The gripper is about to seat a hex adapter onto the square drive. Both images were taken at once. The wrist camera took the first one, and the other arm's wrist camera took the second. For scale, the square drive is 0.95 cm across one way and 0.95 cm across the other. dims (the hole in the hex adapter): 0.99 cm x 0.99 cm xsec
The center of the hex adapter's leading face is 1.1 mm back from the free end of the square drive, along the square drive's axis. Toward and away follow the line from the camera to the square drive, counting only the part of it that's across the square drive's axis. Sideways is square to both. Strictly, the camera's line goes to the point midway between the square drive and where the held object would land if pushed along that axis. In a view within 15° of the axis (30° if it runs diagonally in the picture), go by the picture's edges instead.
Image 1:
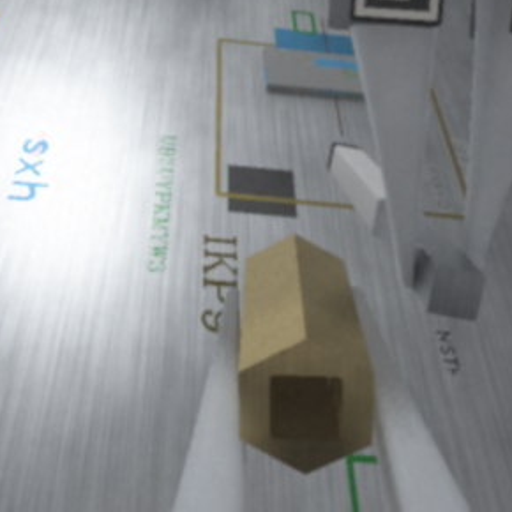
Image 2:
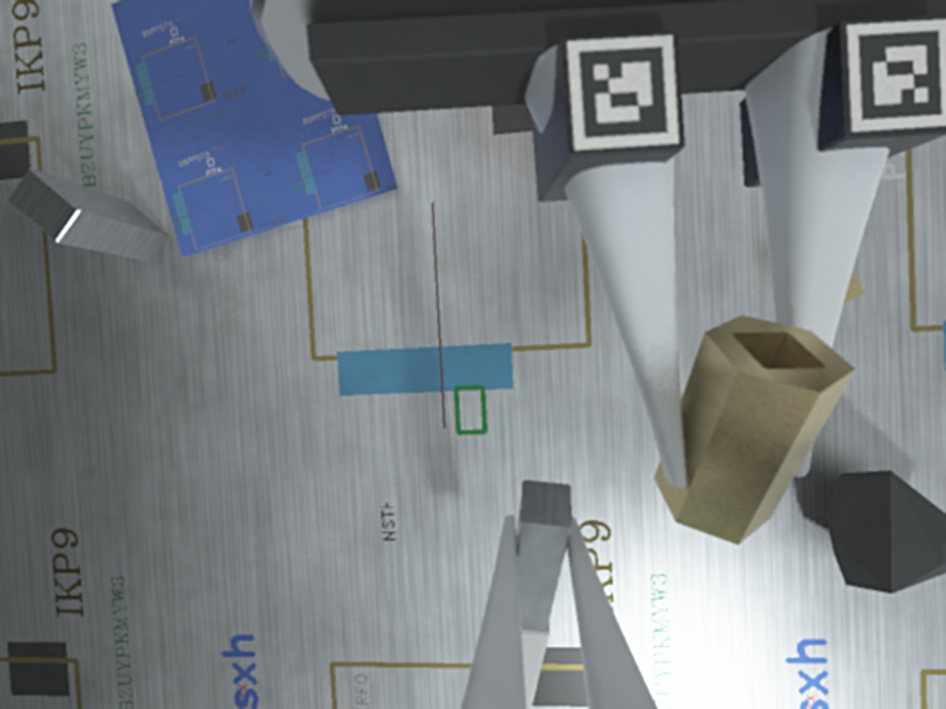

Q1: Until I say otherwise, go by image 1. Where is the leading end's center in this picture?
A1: (294, 284)

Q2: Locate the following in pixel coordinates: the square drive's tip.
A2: (456, 293)

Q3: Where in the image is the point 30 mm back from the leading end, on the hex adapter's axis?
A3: (303, 389)

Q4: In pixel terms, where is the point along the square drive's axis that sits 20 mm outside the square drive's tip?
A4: (501, 347)

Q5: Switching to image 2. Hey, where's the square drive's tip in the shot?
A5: (546, 502)

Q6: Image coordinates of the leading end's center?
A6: (709, 498)

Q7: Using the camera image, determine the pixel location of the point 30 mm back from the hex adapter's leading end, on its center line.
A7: (767, 370)

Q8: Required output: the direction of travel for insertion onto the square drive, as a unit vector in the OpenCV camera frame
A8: [-0.01, 0.76, 0.65]

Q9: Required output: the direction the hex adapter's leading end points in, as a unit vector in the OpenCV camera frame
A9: [-0.04, 0.82, 0.57]

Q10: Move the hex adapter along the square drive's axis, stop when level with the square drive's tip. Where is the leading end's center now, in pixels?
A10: (707, 501)

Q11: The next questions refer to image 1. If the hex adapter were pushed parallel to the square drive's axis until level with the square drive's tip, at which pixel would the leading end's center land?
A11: (293, 281)

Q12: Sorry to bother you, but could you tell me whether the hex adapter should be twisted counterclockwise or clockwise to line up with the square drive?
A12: Clockwise

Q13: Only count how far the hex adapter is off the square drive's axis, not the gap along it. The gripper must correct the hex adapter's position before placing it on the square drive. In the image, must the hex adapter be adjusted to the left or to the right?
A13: To the right

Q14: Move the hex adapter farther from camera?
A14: Yes

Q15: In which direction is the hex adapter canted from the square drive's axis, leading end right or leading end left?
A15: right

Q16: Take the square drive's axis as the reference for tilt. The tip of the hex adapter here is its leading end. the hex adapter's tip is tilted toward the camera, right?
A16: yes

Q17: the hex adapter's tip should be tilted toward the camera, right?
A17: no

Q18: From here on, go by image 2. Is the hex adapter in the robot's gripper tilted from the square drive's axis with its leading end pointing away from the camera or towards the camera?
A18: towards

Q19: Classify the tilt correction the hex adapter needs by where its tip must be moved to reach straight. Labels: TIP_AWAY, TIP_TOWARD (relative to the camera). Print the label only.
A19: TIP_AWAY
